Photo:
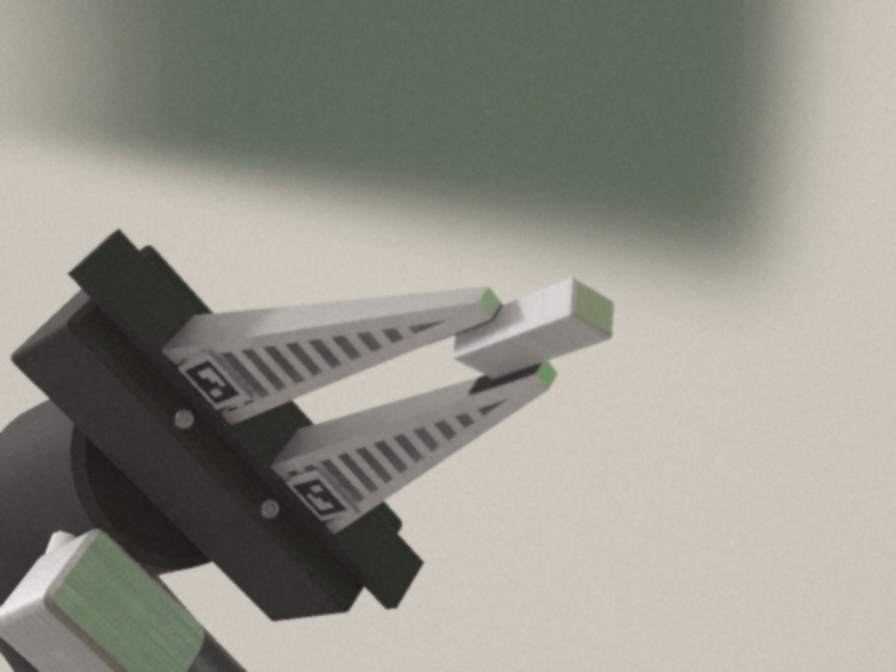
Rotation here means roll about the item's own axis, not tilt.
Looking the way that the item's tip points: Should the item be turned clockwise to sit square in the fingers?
no
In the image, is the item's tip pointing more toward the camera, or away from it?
toward
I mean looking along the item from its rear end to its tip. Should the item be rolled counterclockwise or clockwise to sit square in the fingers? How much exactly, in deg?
counterclockwise, 26.2 degrees
